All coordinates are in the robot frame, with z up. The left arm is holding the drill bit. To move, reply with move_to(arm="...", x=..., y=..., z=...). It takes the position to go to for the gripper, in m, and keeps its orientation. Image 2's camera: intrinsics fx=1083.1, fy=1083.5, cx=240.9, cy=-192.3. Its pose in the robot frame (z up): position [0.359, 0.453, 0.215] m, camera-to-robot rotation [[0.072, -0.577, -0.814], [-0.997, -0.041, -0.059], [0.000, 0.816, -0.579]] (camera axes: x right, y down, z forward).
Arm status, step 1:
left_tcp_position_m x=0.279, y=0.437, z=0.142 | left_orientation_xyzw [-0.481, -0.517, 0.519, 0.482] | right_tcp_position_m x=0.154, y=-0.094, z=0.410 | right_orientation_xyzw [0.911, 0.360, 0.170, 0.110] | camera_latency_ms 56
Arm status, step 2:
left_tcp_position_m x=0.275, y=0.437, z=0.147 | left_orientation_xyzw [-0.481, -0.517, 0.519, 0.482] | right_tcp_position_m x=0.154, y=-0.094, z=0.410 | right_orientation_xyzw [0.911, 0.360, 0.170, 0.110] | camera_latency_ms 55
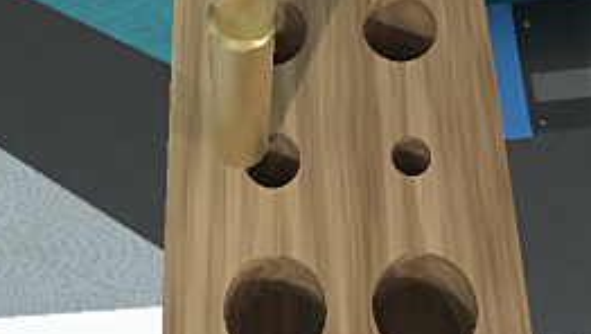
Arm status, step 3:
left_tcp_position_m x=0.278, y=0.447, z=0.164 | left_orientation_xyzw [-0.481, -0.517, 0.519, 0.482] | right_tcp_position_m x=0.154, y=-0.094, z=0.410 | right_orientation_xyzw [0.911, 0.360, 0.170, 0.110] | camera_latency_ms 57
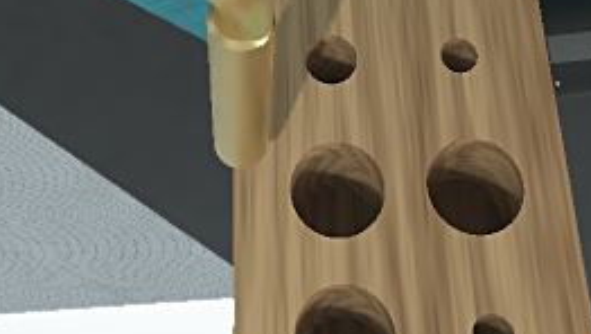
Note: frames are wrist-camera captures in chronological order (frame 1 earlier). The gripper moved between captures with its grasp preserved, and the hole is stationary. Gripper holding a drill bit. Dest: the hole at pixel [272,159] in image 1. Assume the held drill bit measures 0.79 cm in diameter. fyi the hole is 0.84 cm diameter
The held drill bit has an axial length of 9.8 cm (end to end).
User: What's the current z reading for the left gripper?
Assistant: 0.164

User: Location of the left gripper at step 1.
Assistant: x=0.279, y=0.437, z=0.142
